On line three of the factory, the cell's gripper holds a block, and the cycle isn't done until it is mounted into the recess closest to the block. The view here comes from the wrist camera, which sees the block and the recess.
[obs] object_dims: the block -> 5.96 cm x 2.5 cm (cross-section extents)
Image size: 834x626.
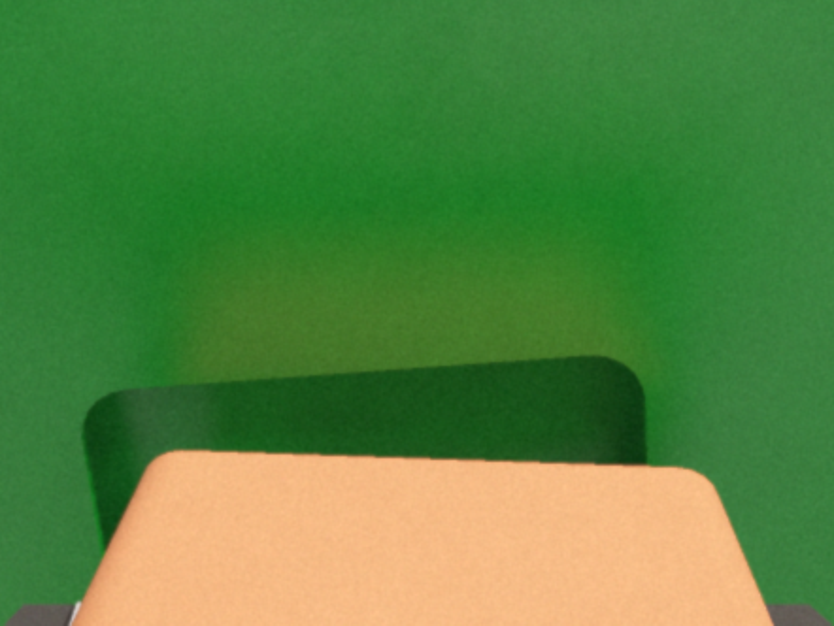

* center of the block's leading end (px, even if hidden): [424, 564]
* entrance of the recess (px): [367, 485]
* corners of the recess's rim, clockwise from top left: [73, 392], [644, 351], [649, 574], [110, 609]
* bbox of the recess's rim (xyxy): [73, 351, 649, 609]
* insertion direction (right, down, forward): [0.02, -0.28, 0.96]
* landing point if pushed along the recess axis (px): [421, 513]
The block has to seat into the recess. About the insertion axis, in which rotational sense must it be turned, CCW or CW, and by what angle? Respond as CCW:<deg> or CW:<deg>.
CCW:5
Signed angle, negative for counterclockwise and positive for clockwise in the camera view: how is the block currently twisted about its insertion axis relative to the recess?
5°
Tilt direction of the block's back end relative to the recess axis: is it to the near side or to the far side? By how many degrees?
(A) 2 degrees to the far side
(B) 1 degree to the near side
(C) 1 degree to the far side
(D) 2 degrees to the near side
D
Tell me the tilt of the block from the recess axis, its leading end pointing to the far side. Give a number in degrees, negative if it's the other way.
2
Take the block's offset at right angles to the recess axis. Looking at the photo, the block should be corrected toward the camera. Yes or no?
Yes
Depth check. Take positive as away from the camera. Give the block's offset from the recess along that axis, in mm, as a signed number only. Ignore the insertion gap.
+4
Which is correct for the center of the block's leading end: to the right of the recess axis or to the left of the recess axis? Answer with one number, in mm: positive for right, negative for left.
6
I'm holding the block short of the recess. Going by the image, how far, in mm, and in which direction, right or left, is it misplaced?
6 mm, right
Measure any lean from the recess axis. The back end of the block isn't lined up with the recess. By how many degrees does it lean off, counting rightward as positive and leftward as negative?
-3°
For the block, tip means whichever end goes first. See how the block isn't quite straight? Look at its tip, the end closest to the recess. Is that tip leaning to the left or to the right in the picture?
Right
